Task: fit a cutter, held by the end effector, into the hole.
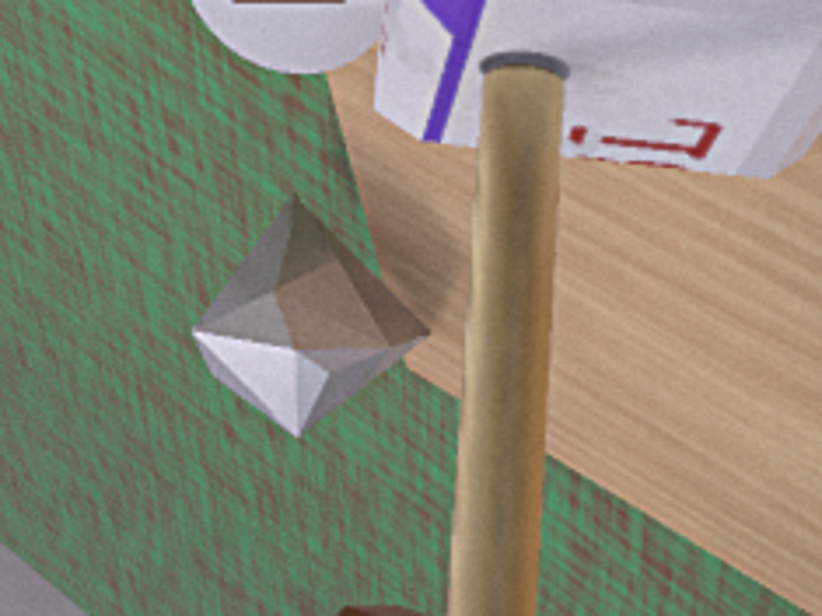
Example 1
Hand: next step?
It's lined up and straight, so guide it straight in.
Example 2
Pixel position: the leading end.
[524, 76]
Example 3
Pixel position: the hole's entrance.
[524, 69]
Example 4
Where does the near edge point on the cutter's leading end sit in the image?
[524, 63]
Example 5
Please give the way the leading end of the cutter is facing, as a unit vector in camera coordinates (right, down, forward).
[0.04, -0.96, 0.29]
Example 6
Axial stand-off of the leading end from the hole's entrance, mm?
0.4 mm
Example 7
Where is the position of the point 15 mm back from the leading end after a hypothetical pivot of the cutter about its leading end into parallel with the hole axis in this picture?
[506, 374]
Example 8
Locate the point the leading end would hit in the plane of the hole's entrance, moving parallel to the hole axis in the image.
[524, 69]
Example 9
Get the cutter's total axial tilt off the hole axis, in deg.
0
